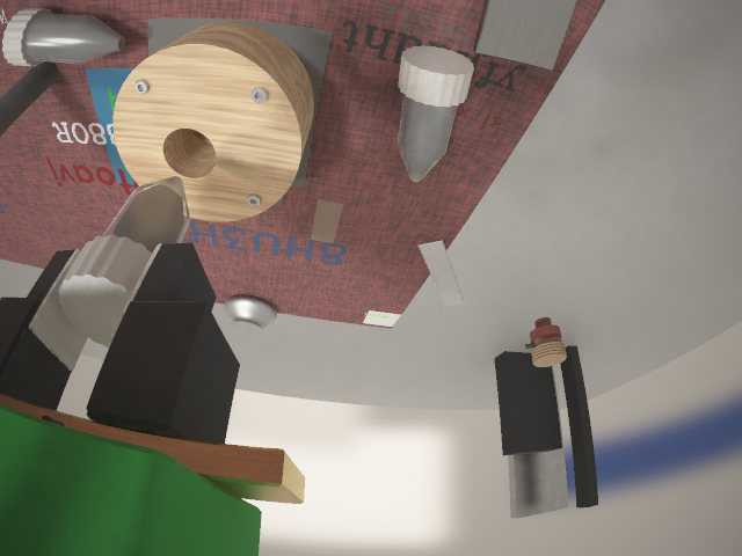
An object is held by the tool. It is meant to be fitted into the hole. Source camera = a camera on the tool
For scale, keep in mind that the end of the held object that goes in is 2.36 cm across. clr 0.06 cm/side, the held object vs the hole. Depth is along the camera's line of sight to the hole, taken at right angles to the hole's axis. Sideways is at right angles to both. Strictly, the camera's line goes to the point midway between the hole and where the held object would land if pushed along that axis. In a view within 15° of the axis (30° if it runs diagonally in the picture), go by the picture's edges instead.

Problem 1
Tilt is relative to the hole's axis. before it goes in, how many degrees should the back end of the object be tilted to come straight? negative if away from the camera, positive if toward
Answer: -9.1°

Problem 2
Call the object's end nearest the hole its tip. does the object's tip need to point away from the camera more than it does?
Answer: no

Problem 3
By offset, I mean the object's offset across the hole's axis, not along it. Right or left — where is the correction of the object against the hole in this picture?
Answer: Left

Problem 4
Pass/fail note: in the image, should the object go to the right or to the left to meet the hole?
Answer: To the left
